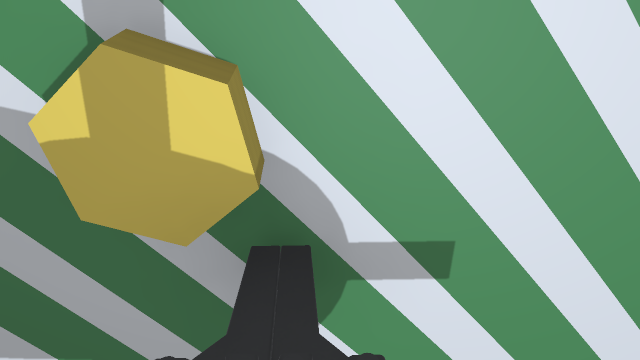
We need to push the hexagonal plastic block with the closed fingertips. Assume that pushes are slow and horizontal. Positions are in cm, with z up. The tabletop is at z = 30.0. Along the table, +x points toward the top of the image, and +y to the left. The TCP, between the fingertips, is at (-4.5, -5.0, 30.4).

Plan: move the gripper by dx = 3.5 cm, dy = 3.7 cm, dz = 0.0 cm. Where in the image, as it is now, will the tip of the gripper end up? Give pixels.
(132, 172)

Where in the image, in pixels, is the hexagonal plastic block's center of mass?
(158, 143)

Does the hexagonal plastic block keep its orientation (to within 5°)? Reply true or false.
false
